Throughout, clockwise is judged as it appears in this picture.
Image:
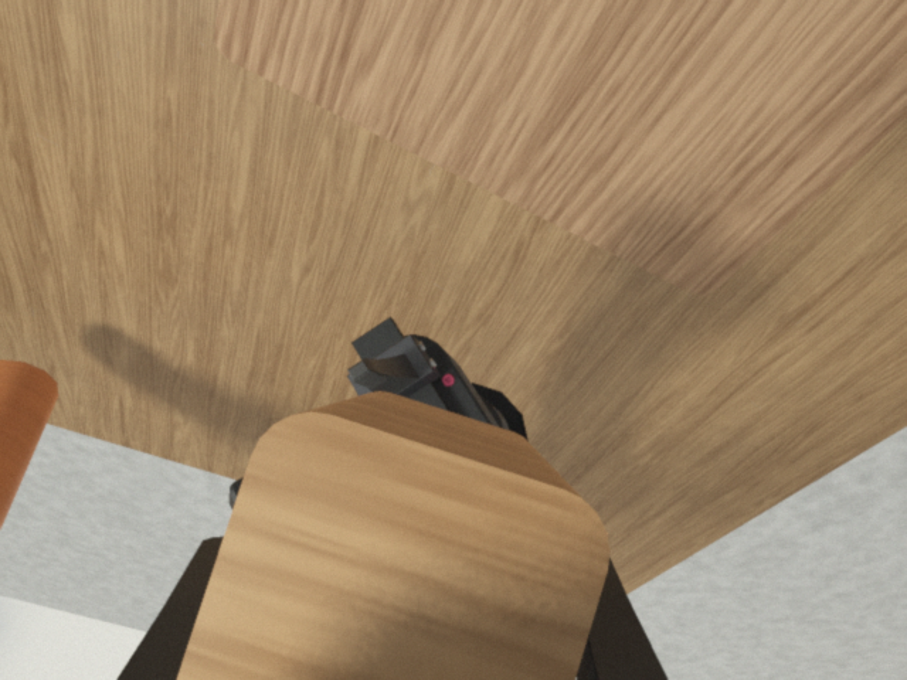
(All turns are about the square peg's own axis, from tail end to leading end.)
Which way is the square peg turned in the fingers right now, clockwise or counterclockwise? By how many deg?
Clockwise, 19°
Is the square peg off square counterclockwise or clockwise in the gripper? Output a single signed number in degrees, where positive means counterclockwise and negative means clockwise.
-19
